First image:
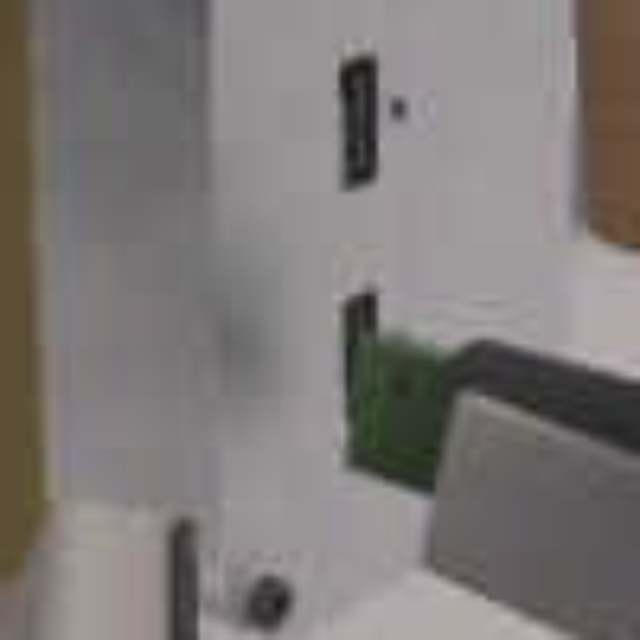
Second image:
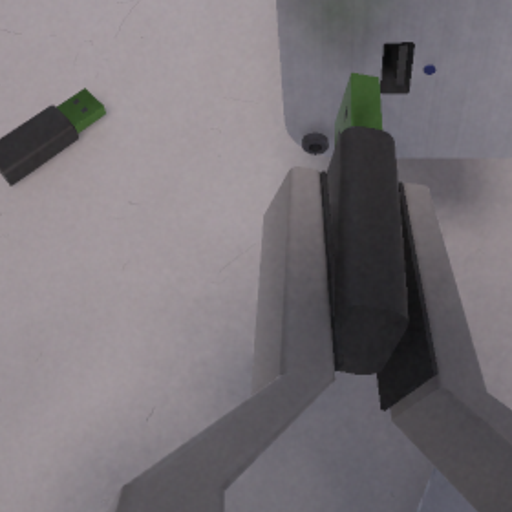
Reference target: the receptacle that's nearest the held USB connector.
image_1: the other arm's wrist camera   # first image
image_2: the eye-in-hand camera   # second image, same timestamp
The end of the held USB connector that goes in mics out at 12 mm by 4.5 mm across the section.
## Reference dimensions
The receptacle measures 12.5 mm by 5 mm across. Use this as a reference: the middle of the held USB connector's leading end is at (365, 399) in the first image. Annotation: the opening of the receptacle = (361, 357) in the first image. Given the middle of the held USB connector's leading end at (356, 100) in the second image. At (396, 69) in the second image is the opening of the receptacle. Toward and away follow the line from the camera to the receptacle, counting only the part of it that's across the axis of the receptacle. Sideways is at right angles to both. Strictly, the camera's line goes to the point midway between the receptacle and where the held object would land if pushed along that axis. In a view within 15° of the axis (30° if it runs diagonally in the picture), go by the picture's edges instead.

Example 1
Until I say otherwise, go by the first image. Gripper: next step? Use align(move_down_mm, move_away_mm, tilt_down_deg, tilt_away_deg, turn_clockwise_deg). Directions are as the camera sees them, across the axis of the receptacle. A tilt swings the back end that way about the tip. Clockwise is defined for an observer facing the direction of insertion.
align(-3.4, 6.2, 2, 5, -12)

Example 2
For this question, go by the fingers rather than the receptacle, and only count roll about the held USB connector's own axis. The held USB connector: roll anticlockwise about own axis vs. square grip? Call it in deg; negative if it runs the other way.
7

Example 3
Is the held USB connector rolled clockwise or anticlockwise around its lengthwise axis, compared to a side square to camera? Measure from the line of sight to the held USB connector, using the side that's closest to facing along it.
Anticlockwise
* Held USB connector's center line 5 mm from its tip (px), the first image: (406, 412)
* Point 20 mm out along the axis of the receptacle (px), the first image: (535, 417)
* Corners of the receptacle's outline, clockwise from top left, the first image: (343, 301), (378, 286), (379, 412), (344, 428)
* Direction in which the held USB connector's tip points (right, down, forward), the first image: [-0.65, -0.05, 0.75]
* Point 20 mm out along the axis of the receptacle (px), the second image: (413, 173)
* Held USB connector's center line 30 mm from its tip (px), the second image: (360, 281)
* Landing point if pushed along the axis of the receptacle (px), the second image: (353, 69)
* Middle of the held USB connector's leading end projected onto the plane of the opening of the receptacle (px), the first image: (310, 379)

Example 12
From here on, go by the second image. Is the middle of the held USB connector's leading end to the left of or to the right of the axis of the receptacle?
Left
